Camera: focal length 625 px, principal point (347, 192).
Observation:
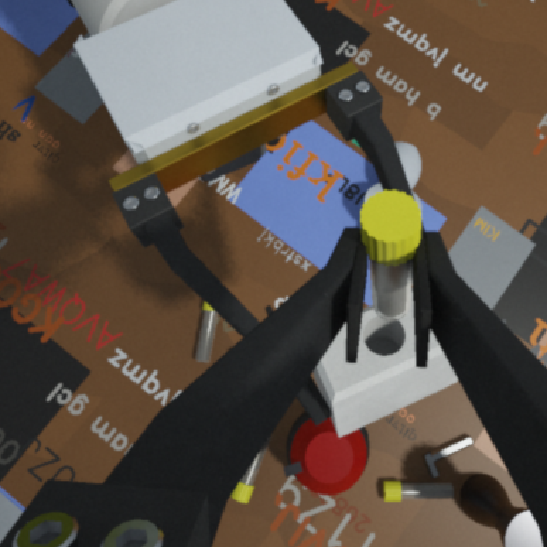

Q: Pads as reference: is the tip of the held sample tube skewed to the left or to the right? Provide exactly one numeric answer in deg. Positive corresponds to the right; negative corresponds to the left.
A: 2
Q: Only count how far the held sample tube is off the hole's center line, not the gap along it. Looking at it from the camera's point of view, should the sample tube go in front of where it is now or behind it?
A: front
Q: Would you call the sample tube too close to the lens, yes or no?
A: No
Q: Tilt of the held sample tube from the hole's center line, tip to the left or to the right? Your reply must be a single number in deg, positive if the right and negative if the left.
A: 2
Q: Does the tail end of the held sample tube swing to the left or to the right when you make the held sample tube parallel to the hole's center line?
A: right
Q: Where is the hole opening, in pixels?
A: (384, 335)
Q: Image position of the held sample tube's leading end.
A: (391, 303)
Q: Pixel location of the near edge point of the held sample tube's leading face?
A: (390, 320)
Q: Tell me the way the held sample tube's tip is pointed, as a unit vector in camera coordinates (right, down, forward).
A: [0.06, 0.55, 0.83]
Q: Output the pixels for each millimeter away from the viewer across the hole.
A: 3.2
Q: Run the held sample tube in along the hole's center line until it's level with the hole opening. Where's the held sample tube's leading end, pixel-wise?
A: (389, 326)
